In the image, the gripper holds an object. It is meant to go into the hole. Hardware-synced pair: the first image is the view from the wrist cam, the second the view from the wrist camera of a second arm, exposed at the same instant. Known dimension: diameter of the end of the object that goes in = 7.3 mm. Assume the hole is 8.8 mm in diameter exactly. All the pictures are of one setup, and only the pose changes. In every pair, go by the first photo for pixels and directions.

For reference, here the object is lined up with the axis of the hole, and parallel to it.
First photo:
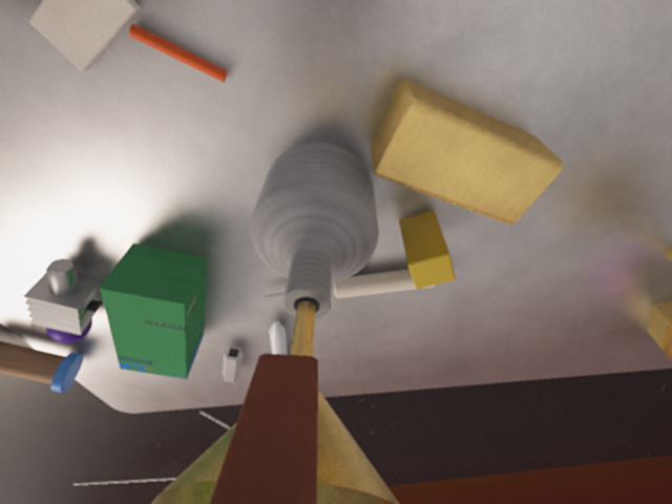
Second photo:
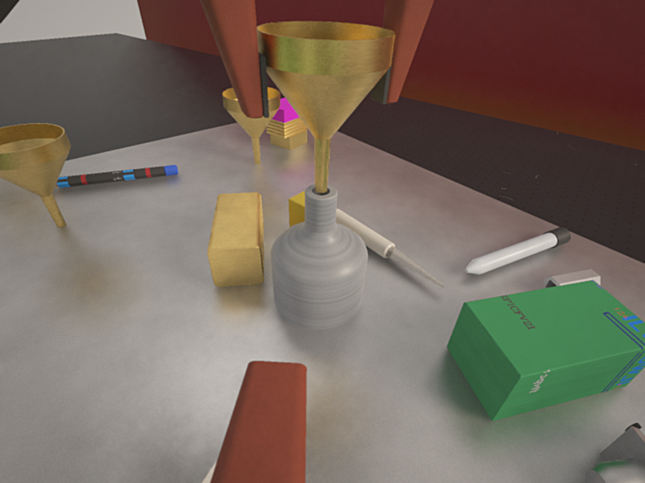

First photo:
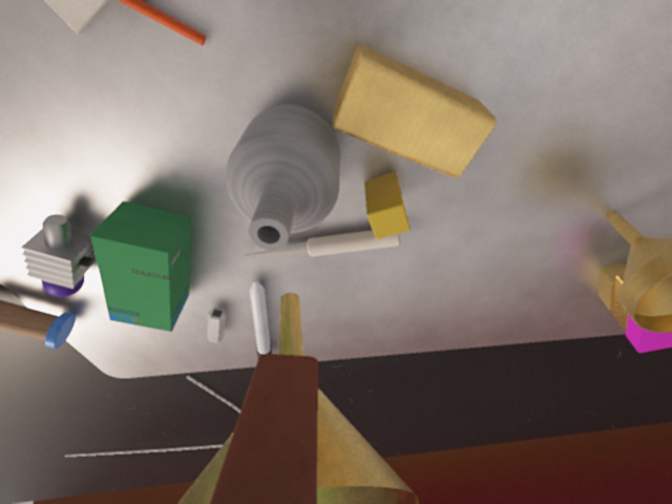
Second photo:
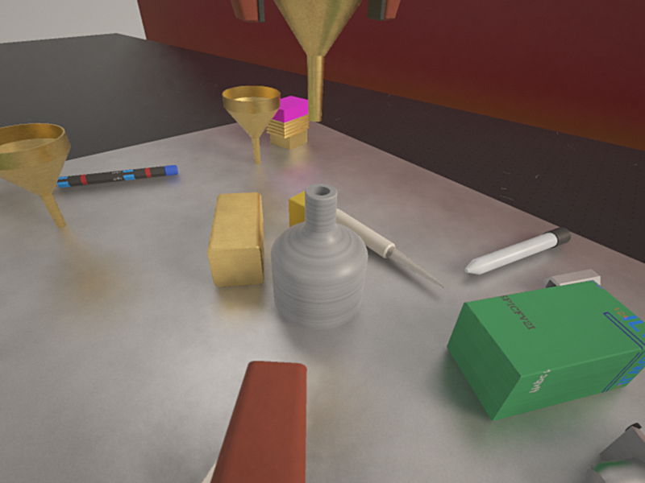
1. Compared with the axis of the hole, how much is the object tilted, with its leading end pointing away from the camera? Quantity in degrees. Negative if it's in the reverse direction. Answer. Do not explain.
-2

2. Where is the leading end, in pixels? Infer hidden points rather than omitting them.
(290, 298)

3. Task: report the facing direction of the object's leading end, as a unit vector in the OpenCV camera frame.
[-0.11, -0.70, 0.71]

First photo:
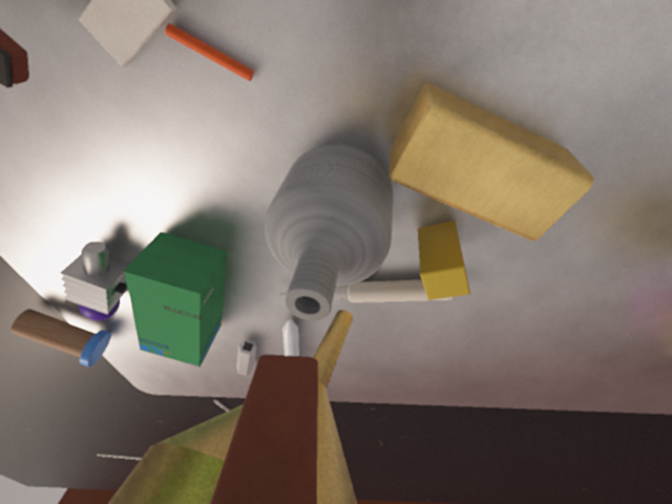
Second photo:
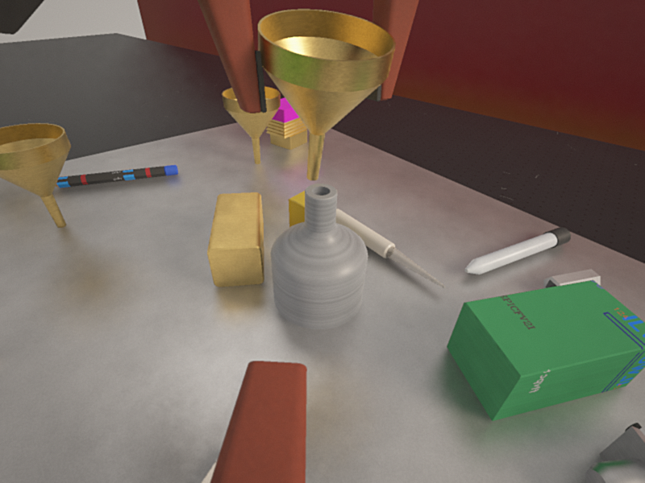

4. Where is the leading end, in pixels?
(344, 316)

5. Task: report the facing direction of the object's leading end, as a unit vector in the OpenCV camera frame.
[0.34, -0.58, 0.74]

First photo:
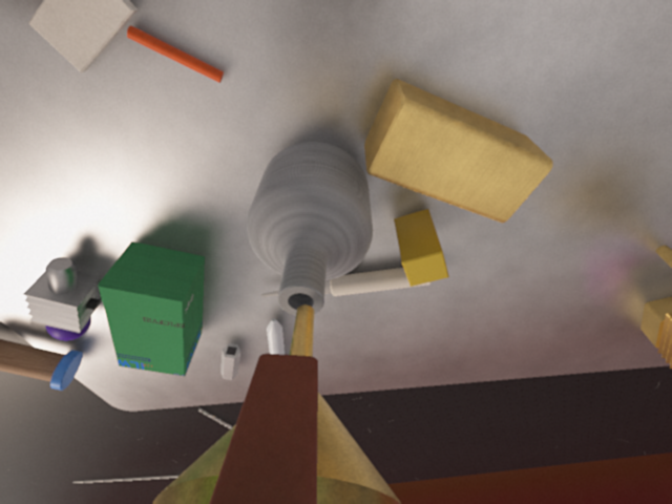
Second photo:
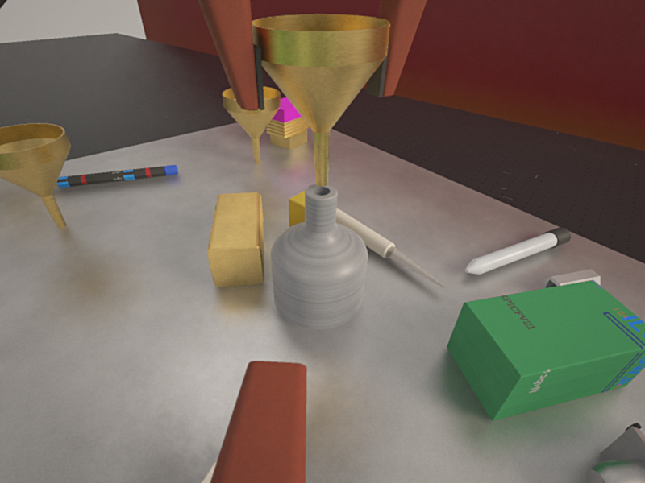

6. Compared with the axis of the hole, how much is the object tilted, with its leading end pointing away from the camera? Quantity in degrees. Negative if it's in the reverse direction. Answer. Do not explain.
2

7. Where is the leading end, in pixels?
(305, 311)

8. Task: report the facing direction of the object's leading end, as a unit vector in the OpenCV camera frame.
[0.01, -0.62, 0.79]
